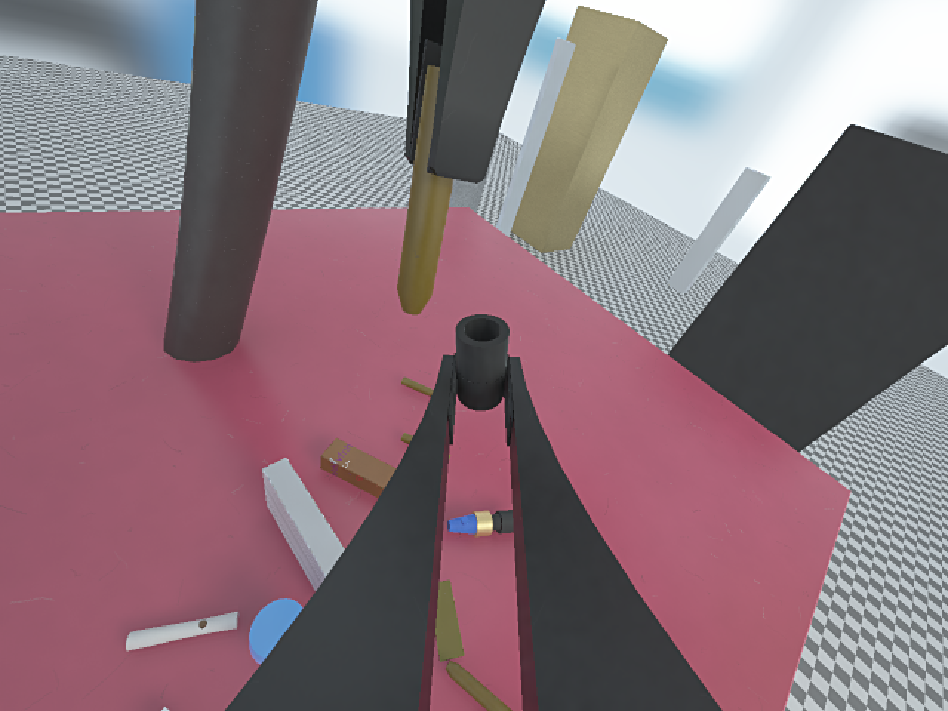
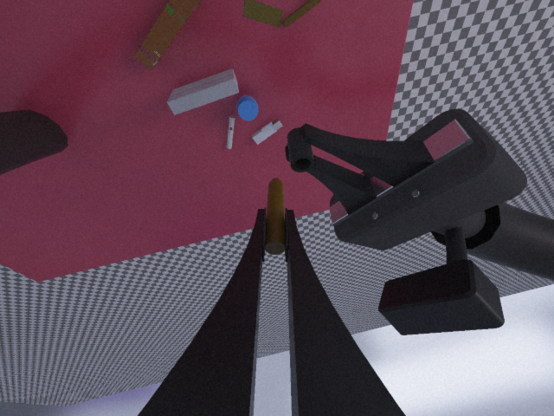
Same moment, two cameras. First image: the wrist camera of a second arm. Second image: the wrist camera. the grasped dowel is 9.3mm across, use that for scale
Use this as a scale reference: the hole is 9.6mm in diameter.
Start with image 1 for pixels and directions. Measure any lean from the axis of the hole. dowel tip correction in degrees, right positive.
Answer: 13
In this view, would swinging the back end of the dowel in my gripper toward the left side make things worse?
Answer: No
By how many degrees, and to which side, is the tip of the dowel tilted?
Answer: 13° to the left
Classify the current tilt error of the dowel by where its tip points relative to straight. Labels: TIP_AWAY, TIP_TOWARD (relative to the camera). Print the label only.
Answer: TIP_TOWARD
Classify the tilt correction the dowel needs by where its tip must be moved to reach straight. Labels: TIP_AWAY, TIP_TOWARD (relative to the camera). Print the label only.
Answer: TIP_AWAY
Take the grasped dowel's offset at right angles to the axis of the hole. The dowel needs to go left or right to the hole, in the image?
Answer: Right
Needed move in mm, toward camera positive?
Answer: 8 mm
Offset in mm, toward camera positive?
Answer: -8 mm
